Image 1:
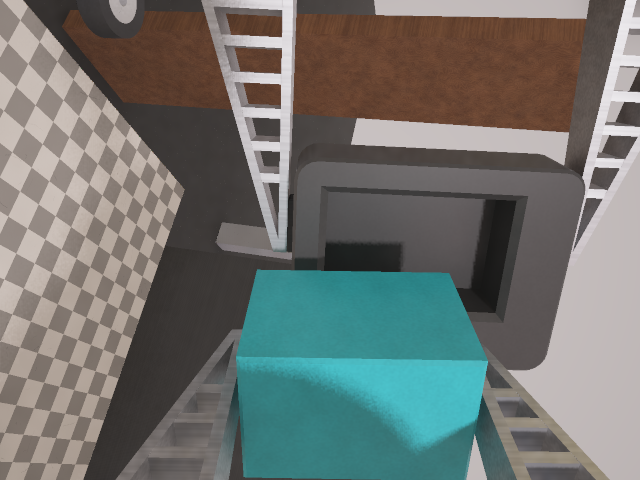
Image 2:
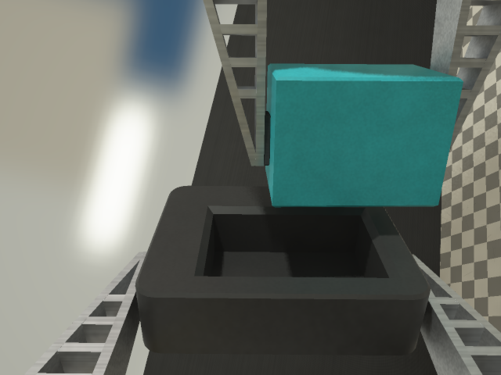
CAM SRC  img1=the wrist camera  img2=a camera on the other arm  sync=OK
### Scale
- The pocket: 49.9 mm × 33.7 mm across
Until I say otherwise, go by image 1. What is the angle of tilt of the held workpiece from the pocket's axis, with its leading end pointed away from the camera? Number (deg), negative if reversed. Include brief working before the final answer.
Leading end at [350, 323]
30 mm back along its center line: [356, 401]
If it were straight, that would be at [357, 394]
The difference has a component of 7.5 px away from the camera
At about 3.88 px/mm, that's 7.5 / 3.88 = 1.9 mm
Its back end leans asin(1.9 / 30) = 4° that way, so its leading end points towards the camera
Final answer: -4

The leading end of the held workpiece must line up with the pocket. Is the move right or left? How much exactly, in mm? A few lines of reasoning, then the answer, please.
Leading end at [350, 323], pocket at [416, 257]
Gap along the axis ≈ 9.3 mm
Pushed straight in, it lands at [348, 306]
Its miss has a component of 77.3 px left
Scale that way ≈ 3.63 px/mm
Offset = 77.3 / 3.63 = 21.3 mm
Final answer: 21.3 mm right

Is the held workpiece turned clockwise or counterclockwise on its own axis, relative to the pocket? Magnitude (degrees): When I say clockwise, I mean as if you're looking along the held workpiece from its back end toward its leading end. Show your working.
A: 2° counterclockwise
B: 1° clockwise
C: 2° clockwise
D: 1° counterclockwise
Across its leading end, its midline runs from [262, 321] to [438, 324]
Matched to the pocket, that would run from [262, 319] to [437, 327]
So it's rolled about 2° counterclockwise
Final answer: A

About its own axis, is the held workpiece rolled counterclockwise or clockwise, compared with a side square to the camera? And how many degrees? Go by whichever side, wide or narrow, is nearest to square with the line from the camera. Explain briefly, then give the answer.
Across its leading end, its midline runs from [262, 321] to [438, 324]
Square to the camera, that would run from [263, 329] to [438, 316]
So it's rolled about 6° clockwise
Final answer: 6° clockwise

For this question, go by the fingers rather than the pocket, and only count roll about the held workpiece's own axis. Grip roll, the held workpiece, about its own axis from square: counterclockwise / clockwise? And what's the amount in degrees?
0°

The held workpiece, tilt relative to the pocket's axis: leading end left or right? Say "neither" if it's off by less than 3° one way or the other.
neither

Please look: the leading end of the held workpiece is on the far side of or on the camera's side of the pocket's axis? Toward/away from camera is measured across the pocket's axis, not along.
Far side
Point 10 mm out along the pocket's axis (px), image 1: [423, 273]
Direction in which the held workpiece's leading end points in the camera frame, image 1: [0.01, -0.42, 0.91]
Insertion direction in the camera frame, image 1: [0.00, -0.36, 0.93]
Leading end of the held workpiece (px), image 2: [342, 186]
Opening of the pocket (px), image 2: [291, 237]
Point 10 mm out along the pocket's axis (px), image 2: [293, 208]
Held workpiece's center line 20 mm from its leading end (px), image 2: [348, 126]
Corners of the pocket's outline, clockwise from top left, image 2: [213, 208], [361, 210], [391, 273], [202, 271]
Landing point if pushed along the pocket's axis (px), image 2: [339, 211]

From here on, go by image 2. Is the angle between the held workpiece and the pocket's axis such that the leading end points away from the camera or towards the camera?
Towards

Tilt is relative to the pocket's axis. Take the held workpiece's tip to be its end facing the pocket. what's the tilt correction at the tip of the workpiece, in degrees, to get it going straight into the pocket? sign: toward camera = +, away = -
-4°
